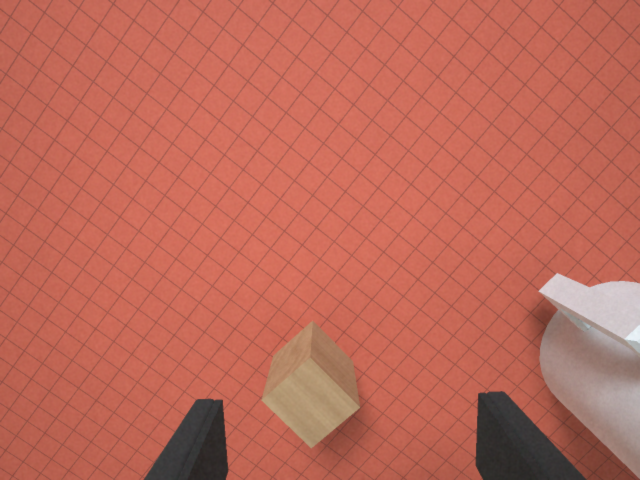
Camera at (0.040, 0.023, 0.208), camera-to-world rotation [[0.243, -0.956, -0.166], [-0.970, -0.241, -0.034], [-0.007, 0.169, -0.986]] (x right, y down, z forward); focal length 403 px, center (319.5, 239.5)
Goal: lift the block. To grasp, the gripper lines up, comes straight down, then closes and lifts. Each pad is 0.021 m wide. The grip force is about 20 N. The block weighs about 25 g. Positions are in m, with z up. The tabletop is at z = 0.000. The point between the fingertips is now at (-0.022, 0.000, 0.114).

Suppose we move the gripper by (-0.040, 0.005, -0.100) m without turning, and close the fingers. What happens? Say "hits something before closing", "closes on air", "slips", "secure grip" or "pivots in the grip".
secure grip

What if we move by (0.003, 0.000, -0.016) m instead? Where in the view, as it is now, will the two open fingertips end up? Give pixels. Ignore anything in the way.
(240, 390) and (458, 385)
